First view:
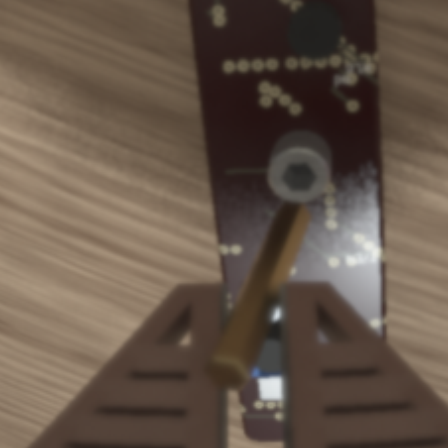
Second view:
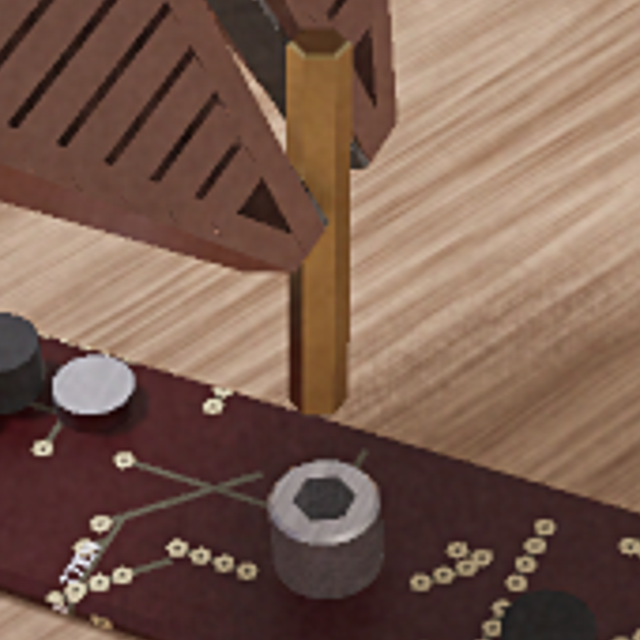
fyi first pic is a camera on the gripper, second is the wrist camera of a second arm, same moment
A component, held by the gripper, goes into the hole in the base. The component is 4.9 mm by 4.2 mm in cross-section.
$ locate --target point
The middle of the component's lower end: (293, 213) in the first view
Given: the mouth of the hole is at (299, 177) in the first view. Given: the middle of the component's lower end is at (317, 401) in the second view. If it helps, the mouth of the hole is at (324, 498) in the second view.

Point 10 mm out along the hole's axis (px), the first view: (294, 210)
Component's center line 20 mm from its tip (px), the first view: (258, 299)
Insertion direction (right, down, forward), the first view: [0.10, -0.28, 0.95]
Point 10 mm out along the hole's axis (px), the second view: (318, 410)
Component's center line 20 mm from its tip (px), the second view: (318, 191)
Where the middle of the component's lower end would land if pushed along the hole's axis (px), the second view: (324, 498)
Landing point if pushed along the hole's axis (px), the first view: (298, 177)
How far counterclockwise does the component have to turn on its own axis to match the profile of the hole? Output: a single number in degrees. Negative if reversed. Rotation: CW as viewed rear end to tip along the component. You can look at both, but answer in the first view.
5
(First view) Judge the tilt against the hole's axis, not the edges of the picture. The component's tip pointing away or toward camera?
toward
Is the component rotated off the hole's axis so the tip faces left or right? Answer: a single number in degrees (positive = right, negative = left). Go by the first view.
7
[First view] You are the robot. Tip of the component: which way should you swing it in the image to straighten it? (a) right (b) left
b
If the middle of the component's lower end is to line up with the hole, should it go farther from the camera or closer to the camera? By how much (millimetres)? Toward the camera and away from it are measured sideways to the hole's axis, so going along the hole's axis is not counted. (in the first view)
0 mm
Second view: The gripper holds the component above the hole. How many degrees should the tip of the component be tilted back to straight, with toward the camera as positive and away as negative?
-7°
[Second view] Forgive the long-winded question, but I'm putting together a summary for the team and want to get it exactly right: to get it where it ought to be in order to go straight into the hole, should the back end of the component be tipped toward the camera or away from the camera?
Toward
